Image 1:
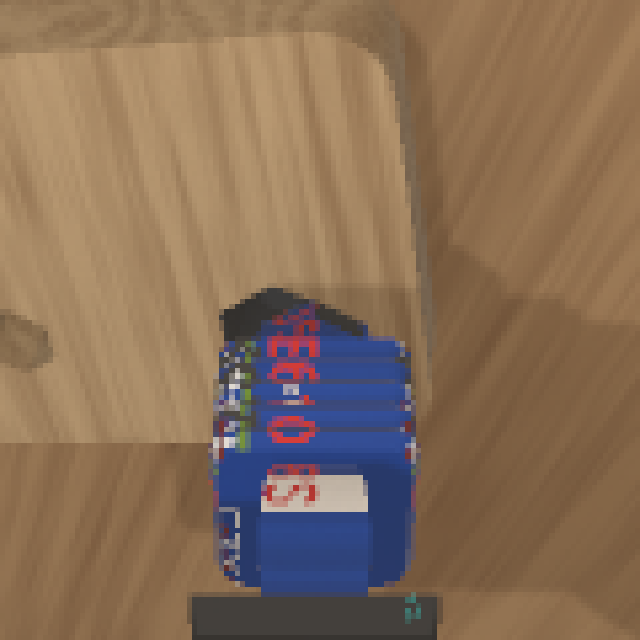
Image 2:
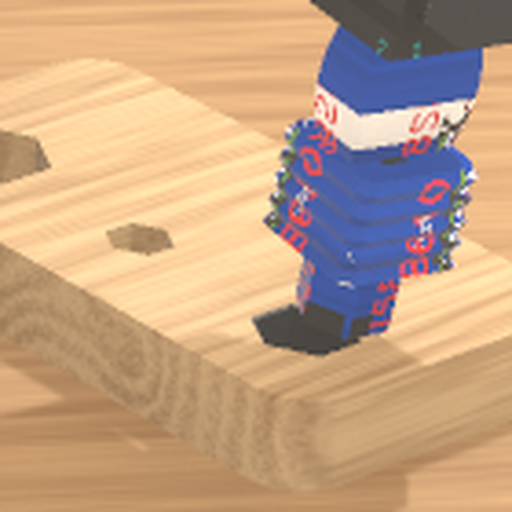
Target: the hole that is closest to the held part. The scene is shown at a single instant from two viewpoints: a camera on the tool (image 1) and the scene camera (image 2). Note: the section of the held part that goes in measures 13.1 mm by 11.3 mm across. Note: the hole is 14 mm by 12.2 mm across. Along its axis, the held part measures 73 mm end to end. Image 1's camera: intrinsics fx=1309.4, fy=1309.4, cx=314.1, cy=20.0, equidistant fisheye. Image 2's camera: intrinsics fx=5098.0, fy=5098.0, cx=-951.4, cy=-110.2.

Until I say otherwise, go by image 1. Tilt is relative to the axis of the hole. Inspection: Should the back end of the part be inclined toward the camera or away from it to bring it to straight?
The back end should be inclined 5° away from the camera.
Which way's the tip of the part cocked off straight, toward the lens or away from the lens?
Away
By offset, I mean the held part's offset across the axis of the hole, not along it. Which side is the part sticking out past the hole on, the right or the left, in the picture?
right
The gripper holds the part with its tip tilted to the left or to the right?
The tip is tilted to the left.
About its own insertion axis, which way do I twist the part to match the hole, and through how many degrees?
Counterclockwise, through 8 degrees.
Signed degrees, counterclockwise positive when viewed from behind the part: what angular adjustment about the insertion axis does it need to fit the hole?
+8
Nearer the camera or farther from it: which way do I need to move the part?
Farther from it.
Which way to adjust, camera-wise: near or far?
Far.
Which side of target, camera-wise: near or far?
Near.
